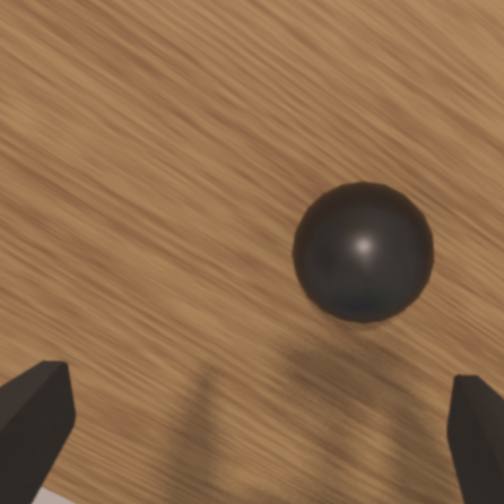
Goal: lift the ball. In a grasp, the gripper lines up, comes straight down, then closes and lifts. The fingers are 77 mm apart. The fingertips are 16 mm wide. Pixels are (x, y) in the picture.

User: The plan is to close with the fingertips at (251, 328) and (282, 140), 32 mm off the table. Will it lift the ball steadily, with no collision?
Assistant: No
